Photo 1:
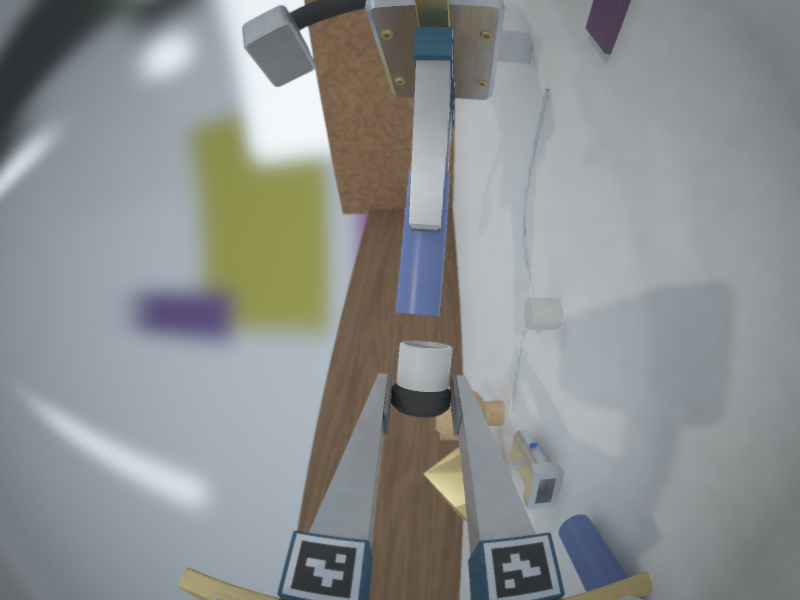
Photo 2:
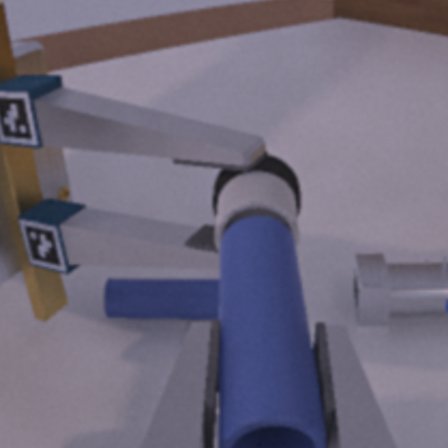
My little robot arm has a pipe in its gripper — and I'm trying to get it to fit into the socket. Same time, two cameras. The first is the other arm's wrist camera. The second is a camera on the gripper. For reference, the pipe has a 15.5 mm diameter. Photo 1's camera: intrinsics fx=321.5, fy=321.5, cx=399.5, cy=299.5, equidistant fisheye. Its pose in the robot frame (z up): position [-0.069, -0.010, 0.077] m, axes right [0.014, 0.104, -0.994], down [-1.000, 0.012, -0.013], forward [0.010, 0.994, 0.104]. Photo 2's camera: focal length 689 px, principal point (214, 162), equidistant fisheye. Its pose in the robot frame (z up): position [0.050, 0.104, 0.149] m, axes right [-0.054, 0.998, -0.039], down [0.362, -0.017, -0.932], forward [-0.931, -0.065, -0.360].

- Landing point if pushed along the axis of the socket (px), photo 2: (257, 223)
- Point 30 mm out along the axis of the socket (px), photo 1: (433, 260)
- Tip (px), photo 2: (257, 248)
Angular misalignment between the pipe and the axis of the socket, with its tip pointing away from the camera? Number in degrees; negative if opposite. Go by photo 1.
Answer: -2
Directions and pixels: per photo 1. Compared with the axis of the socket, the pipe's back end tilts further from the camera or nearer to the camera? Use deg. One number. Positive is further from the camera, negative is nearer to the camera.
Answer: 2
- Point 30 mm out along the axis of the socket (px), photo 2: (257, 324)
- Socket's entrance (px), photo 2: (257, 238)
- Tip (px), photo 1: (417, 314)
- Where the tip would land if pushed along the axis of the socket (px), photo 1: (414, 343)
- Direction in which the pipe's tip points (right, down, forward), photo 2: [0.01, -0.43, 0.90]
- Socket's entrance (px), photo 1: (426, 344)
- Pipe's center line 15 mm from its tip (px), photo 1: (421, 272)
